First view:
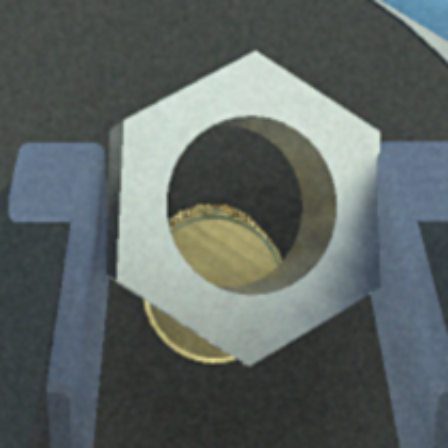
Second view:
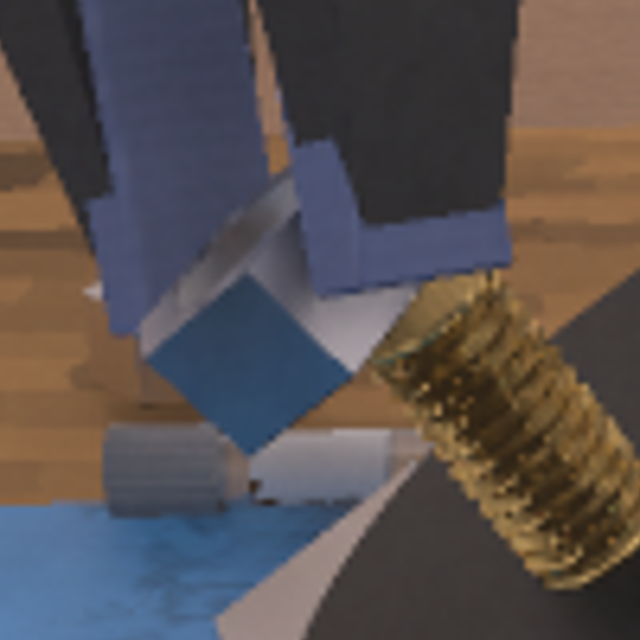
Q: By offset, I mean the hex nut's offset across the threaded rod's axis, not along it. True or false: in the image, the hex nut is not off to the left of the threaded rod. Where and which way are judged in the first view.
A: True

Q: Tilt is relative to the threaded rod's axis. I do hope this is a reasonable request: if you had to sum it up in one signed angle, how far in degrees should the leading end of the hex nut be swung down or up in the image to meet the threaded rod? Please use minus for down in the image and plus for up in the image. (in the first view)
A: +2°

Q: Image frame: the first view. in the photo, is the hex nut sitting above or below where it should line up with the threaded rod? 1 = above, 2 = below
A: 1

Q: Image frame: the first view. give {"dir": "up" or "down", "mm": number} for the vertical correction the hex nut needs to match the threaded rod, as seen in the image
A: {"dir": "down", "mm": 9}

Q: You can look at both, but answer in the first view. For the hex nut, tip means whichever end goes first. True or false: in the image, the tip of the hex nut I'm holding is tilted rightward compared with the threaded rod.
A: False
